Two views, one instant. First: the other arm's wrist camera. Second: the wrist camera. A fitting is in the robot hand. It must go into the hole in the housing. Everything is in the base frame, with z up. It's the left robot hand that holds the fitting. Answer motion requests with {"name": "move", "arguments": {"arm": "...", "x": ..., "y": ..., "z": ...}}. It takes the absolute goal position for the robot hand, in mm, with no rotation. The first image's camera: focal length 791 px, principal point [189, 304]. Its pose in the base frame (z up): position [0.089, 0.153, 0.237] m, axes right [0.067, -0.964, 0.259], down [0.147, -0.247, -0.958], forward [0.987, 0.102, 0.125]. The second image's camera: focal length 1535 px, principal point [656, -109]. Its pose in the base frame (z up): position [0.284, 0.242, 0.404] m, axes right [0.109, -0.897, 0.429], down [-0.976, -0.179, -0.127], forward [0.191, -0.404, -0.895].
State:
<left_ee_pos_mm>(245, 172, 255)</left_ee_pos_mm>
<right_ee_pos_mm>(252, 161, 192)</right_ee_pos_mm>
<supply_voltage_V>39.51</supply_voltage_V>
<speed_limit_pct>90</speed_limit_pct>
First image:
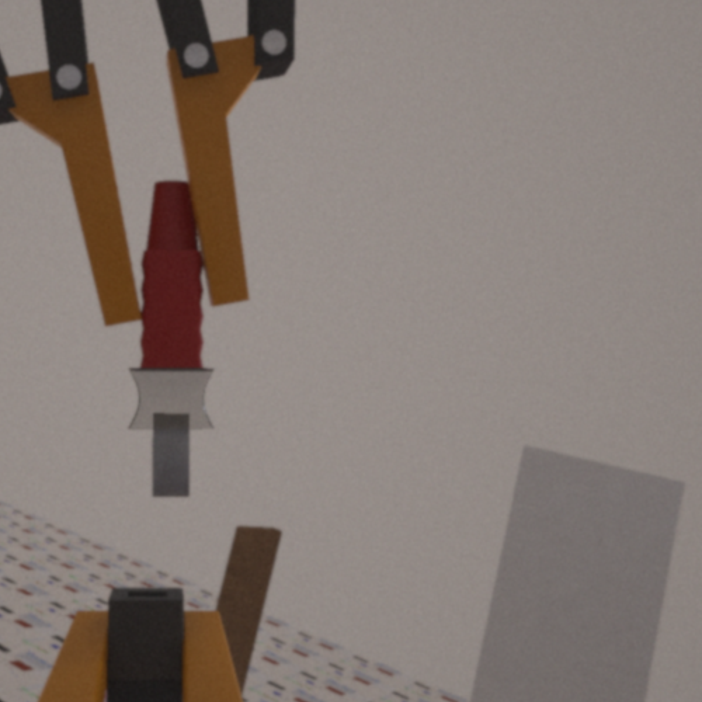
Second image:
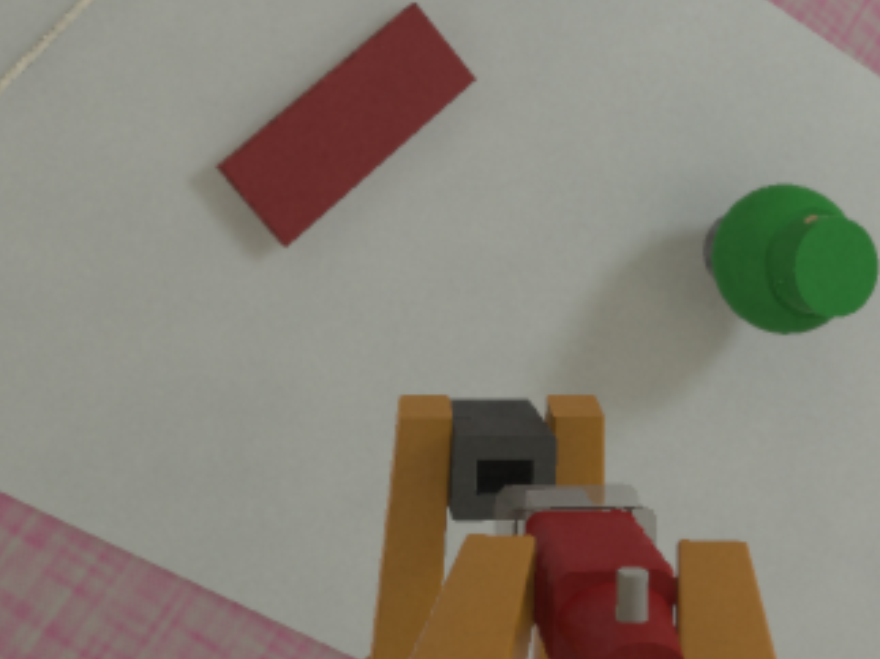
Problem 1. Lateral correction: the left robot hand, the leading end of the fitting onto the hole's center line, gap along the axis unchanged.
{"name": "move", "arguments": {"arm": "left", "x": 245, "y": 176, "z": 254}}
